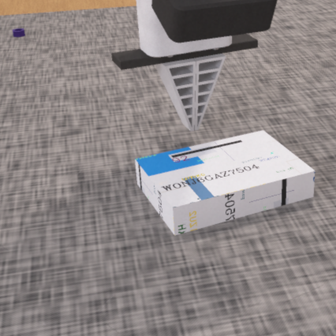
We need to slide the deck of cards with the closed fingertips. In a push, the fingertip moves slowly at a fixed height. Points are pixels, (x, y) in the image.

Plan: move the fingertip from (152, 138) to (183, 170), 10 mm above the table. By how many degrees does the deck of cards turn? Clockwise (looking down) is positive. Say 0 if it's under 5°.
-12
